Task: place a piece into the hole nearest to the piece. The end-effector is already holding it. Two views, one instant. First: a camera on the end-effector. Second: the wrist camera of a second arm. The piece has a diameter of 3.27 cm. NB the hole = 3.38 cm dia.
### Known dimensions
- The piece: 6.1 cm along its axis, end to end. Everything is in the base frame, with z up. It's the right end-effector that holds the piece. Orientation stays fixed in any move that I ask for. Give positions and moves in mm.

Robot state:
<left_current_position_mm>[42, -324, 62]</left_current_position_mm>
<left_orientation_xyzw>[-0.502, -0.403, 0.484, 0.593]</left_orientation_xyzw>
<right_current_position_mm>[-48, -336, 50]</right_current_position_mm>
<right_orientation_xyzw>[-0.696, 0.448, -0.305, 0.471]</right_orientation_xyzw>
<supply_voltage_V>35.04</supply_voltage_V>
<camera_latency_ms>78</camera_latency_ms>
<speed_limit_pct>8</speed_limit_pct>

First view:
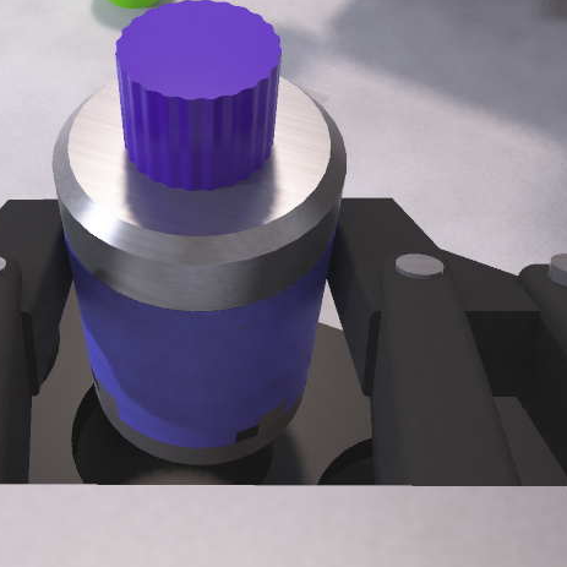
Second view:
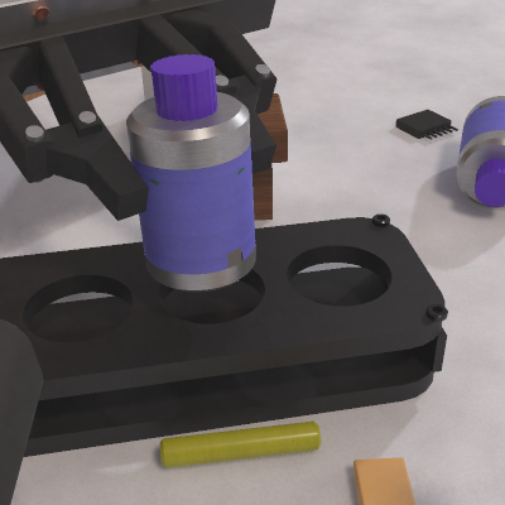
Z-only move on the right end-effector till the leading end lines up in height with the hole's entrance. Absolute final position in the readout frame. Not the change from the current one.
[-48, -336, 37]
